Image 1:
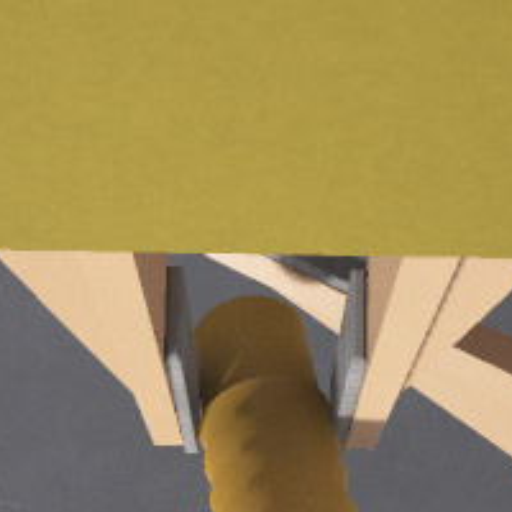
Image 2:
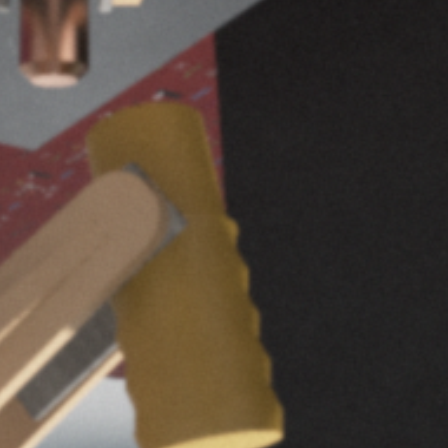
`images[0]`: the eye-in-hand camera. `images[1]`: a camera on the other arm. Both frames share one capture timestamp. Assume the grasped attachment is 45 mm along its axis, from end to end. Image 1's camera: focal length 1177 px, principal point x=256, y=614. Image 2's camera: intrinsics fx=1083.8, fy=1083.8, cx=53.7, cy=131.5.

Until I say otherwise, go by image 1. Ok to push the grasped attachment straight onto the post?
No. Tilt the grasped attachment's rear end 10° left and 14° towards the camera, pivoting on its leading end. Shift the grasped attachment 2 mm left and 14 mm towards the camera. Then slide it straight on.
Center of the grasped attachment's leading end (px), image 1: x=247, y=338
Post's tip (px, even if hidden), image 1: x=242, y=218
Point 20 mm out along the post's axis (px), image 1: x=238, y=282
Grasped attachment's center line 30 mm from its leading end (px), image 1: x=279, y=494
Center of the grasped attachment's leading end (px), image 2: x=143, y=129
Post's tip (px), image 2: x=54, y=80
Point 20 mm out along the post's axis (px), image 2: x=54, y=212
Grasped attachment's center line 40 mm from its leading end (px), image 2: x=203, y=407
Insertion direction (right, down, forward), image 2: [0.00, -0.98, 0.20]
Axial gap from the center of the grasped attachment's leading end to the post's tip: 9 mm
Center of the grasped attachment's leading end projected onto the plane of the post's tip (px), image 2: x=142, y=69
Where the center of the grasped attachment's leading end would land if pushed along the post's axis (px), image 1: x=249, y=309
